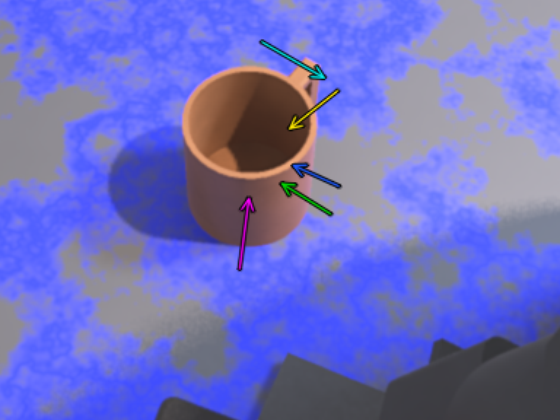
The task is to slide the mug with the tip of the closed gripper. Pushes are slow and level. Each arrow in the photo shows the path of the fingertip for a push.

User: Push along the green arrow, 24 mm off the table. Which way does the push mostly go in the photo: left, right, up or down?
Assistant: left

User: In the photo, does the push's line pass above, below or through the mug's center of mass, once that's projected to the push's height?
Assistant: Through it

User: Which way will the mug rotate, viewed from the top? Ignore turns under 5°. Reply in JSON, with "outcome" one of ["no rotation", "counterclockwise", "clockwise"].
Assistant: {"outcome": "no rotation"}
